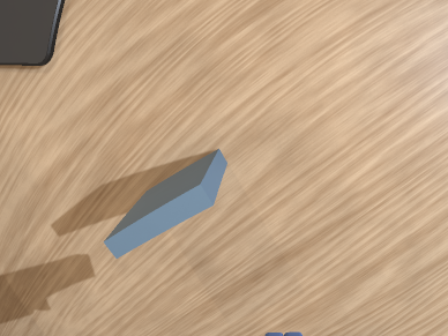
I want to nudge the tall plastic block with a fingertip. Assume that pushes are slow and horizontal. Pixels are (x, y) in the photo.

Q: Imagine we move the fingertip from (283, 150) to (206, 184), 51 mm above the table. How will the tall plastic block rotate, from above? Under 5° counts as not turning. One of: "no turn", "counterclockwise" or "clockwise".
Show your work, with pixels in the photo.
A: In the photo, it goes mostly left.
The center of mass is at (172, 196). Projected to the push's height, it's at (167, 203).
The push's line passes through the center of mass.
Pushing left, through the center of mass, slides it with almost no turn.
Answer: no turn
